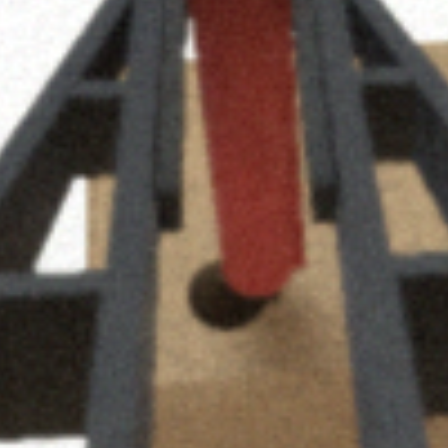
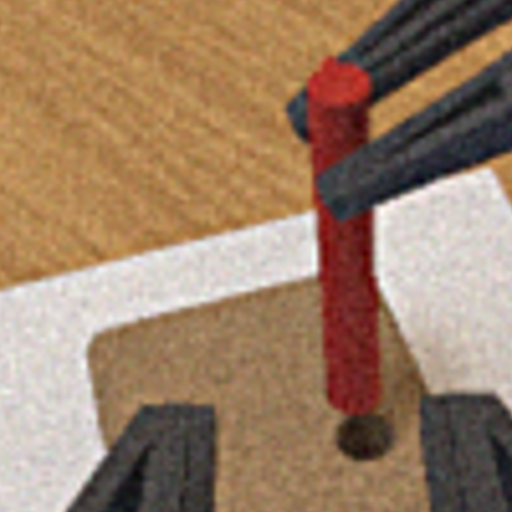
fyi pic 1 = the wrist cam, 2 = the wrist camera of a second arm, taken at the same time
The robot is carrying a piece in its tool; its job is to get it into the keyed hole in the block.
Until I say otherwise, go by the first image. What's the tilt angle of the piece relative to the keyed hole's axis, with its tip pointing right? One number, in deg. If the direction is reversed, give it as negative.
+1.4

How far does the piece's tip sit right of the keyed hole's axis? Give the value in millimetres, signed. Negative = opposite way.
+4
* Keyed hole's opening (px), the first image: (227, 294)
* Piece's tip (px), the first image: (258, 265)
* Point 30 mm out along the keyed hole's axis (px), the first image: (216, 154)
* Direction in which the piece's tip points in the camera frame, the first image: [0.00, 0.64, 0.76]
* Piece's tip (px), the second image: (354, 395)
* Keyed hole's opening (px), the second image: (365, 436)
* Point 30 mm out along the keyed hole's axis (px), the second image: (358, 295)
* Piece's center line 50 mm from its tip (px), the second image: (341, 148)
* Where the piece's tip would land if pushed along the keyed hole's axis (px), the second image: (355, 419)
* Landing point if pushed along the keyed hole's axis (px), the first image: (259, 288)
